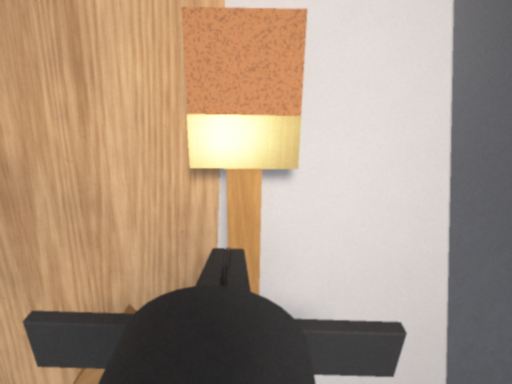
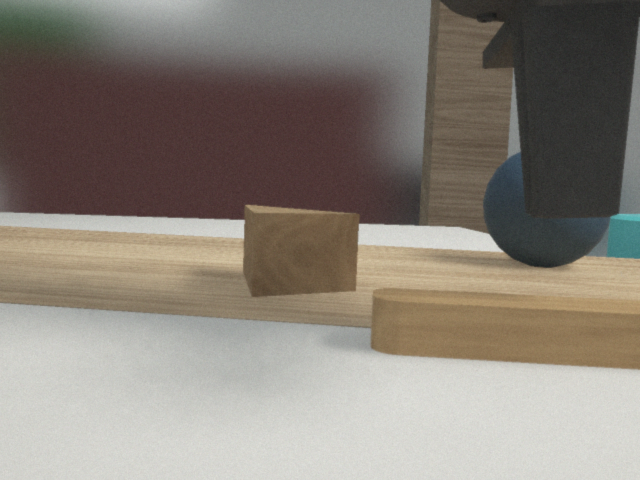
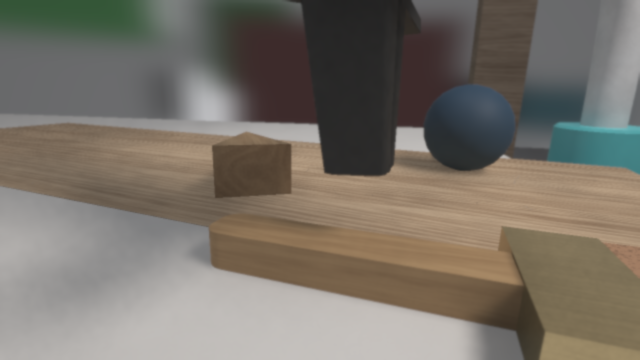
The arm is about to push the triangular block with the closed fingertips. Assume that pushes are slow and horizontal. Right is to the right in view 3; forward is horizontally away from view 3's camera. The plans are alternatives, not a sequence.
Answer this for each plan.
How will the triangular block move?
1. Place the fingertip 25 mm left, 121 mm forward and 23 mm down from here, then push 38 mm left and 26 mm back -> It slides, and turns counterclockwise by about 55° (seen from above).
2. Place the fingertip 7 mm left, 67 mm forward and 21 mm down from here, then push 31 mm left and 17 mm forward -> It slides along with almost no turn.
